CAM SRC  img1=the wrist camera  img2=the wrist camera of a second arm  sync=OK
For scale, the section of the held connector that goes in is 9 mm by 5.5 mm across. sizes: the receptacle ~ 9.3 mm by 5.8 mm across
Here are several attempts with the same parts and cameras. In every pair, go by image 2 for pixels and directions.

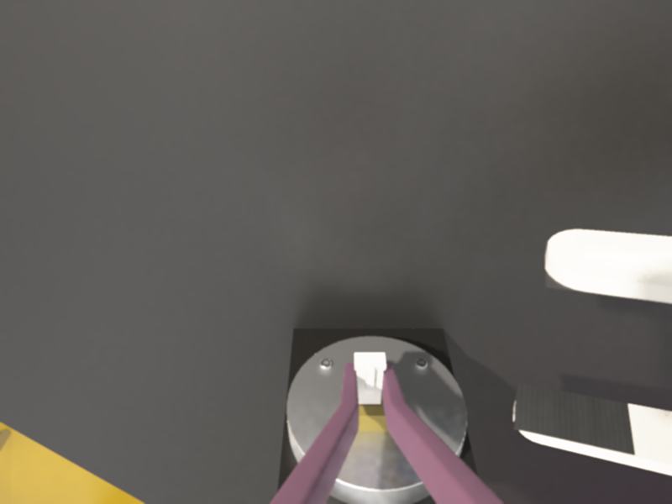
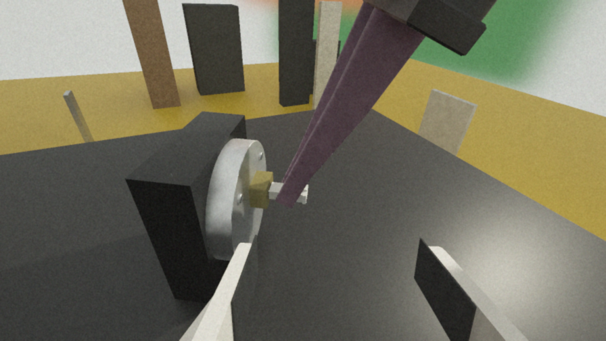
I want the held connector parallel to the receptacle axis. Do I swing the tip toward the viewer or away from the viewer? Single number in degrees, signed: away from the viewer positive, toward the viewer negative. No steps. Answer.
0
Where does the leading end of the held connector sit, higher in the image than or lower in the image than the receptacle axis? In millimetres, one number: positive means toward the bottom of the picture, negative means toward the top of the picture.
0.0
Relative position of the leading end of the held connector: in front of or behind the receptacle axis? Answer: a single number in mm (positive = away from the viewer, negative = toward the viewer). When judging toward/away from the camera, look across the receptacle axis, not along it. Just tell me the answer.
0.0
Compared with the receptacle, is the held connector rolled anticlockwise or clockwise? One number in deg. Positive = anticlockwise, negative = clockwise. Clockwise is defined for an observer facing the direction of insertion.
0

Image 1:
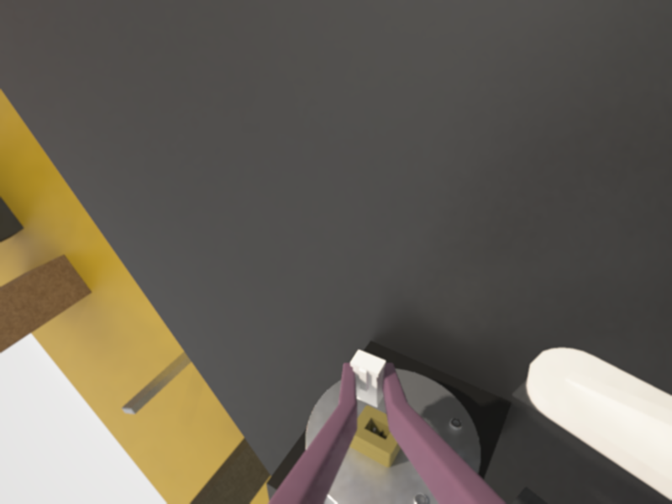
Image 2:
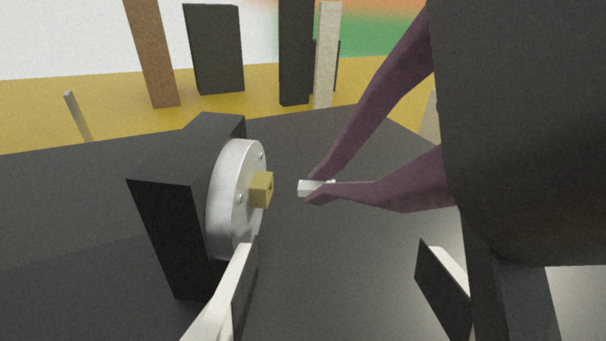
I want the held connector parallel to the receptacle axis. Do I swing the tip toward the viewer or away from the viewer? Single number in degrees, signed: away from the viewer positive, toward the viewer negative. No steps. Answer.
-3
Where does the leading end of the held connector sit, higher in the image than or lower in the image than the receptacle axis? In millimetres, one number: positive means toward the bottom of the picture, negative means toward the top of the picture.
-2.9
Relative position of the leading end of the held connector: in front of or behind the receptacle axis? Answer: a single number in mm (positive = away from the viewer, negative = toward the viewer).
3.6
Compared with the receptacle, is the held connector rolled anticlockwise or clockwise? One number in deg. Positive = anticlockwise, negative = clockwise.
2
